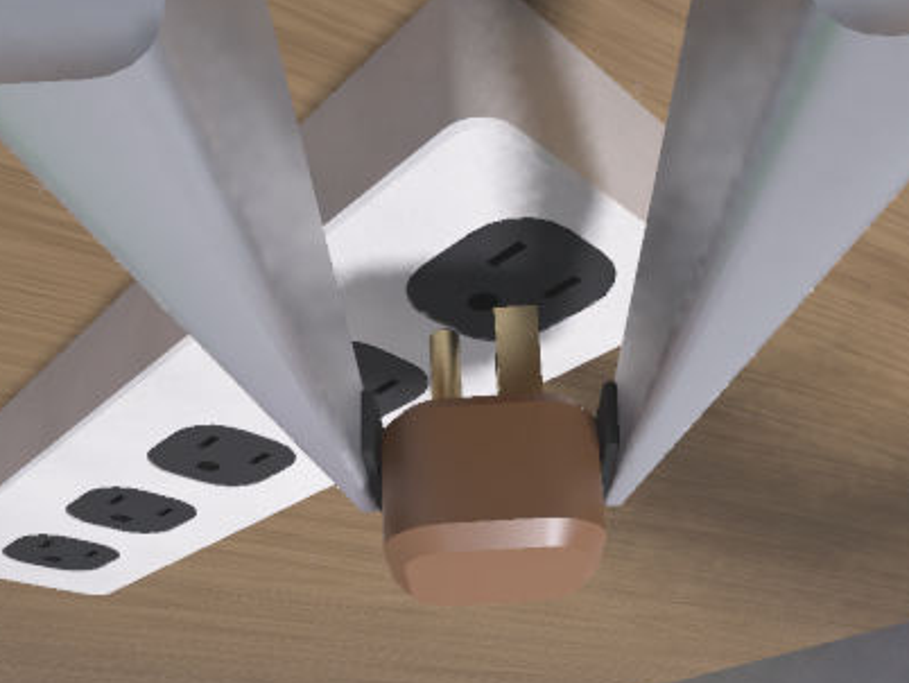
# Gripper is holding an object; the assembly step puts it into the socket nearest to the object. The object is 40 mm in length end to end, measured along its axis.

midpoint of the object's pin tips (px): [481, 333]
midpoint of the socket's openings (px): [510, 286]
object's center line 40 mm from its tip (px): [495, 577]
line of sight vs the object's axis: 58°
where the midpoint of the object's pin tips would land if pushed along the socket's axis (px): [480, 289]
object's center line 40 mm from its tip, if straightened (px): [490, 579]

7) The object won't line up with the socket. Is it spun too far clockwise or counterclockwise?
It's spun 43° too far clockwise.

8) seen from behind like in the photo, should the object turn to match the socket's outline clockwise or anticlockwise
anticlockwise

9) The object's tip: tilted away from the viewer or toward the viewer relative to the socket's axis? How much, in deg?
away, 1°

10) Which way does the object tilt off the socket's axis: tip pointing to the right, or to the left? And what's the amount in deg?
left, 1°

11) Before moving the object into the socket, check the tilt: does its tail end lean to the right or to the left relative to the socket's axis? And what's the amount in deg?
right, 1°

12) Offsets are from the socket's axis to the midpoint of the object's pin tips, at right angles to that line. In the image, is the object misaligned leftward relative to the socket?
Yes
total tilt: 2°
